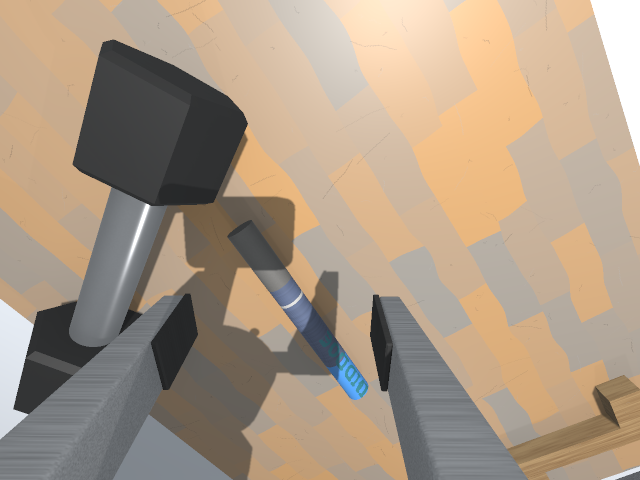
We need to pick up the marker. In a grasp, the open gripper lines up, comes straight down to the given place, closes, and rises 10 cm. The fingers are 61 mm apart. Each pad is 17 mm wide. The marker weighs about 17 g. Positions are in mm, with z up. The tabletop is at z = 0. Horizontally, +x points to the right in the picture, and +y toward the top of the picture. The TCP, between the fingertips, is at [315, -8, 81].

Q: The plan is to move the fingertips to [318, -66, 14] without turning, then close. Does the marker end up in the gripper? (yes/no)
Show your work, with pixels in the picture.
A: Open fingertips: [254, 325] and [354, 326]
Their height above the table: 14 mm
Way in: clear.
The fingers overlap it by 2 mm from their tips.
They meet a corner or a slope.
That's too steep for friction to hold.
Answer: no

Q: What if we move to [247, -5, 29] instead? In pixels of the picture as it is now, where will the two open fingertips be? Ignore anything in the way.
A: [95, 244] and [218, 244]

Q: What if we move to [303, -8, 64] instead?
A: [180, 288] and [335, 289]

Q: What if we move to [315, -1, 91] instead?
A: [179, 315] and [377, 316]

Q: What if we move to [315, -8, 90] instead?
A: [184, 331] and [375, 332]
